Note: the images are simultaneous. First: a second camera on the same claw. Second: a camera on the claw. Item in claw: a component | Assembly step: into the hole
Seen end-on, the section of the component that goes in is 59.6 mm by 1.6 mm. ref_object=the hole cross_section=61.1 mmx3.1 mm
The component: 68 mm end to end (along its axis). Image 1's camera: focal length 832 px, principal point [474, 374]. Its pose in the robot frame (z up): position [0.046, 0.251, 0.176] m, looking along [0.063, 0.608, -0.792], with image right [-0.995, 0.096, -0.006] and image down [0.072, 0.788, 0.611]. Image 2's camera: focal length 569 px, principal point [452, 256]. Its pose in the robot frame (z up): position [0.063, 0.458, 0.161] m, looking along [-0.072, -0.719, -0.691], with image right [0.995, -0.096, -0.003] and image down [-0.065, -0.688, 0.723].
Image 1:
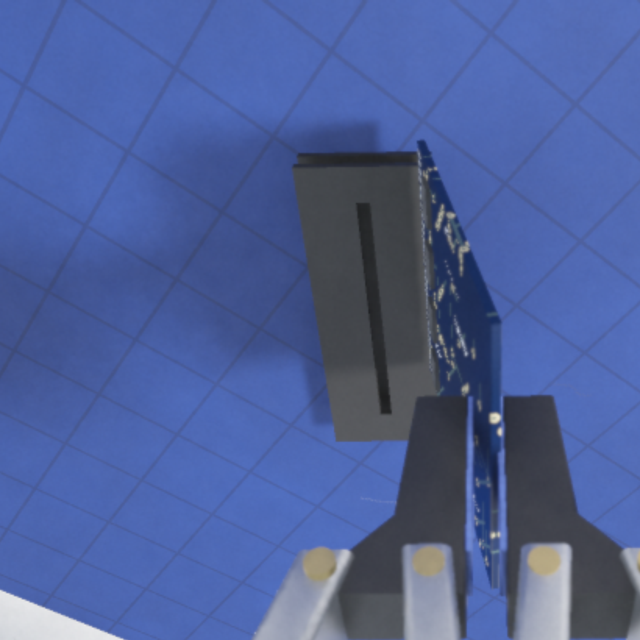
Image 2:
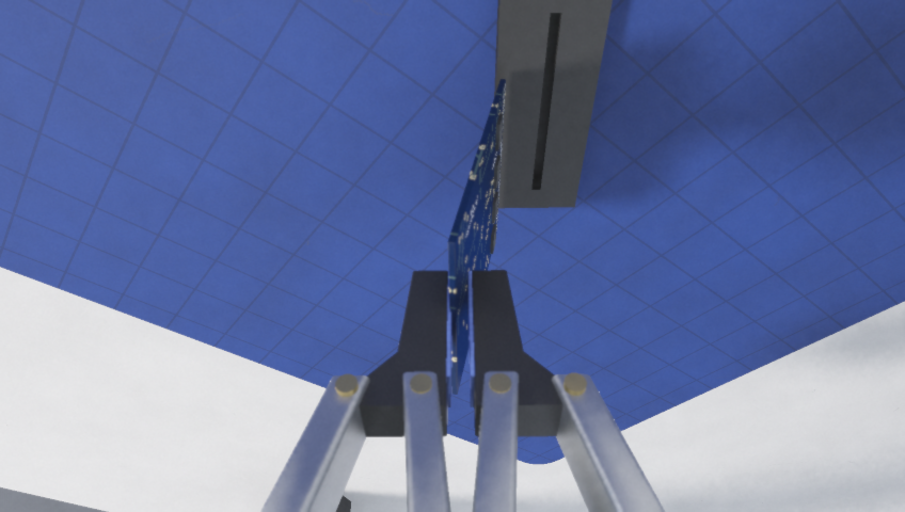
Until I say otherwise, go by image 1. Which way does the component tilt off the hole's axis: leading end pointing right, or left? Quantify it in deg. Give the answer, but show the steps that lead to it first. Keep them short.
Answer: Leading end at [427, 265]
50 mm back along its center line: [473, 404]
If it were straight, that would be at [413, 406]
The difference has a component of 58.4 px right
At about 5.54 px/mm, that's 58.4 / 5.54 = 10.5 mm
Its tail end leans asin(10.5 / 50) = 12° that way, so its leading end points left
Answer: 12 degrees left

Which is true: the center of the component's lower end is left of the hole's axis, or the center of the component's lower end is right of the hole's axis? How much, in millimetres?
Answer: 10.3 mm right

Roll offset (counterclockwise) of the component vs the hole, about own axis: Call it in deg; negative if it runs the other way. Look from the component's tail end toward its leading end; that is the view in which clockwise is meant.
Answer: 0

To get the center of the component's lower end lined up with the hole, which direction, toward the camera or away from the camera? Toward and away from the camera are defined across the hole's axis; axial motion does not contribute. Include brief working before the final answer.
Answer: Image 1: leading end at [427, 265], hole at [375, 318]
Image 2: leading end at [498, 163], hole at [544, 112]
Let g be the gap along the axis, d the offset away from image 1's camera, and s the offset to the right in image 1
s ≈ 10.3 mm
In image 1 it looks -13.9 mm out along the axis: 0.57 g + 0.82 d - 0.04 s = -13.9
In image 2 it looks 12.2 mm out along the axis: 0.55 g - 0.75 d - 0.37 s = 12.2
Solving: g = 3.4 mm, d = -18.8 mm
Answer: away

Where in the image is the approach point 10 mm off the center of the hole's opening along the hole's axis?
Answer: [371, 342]

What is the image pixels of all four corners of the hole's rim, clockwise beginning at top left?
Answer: [356, 202], [370, 202], [391, 414], [380, 414]

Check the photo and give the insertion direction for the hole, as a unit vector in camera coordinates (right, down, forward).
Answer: [0.01, -0.61, 0.79]

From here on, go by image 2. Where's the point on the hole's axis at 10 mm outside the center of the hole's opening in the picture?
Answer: [548, 131]

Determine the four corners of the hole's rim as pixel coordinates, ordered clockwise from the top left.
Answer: [550, 12], [561, 12], [540, 189], [531, 189]

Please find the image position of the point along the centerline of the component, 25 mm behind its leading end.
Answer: [484, 213]

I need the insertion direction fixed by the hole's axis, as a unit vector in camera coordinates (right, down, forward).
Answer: [0.00, -0.72, 0.69]

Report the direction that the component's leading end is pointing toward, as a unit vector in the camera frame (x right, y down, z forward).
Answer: [0.22, -0.70, 0.68]

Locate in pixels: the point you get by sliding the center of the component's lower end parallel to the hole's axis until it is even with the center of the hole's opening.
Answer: [498, 156]

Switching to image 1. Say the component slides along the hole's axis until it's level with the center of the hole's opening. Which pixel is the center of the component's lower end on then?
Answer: [428, 258]
